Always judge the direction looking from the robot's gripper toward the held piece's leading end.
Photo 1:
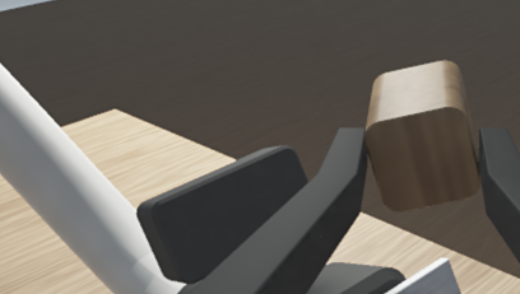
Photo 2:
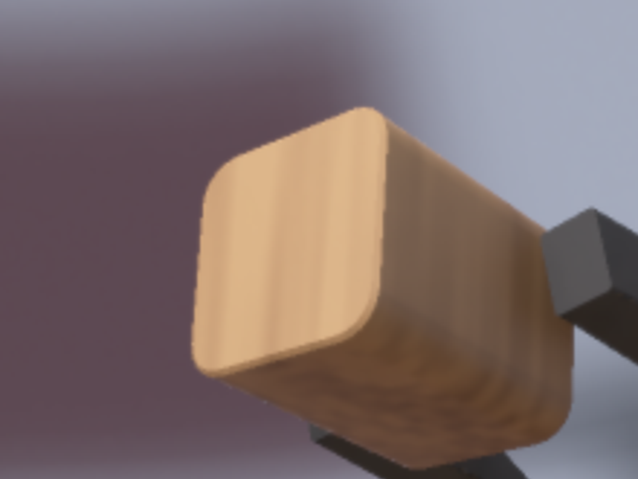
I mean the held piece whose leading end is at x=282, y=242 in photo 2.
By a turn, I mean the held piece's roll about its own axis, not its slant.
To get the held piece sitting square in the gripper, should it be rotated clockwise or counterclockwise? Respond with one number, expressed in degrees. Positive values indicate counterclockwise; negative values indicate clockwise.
-13
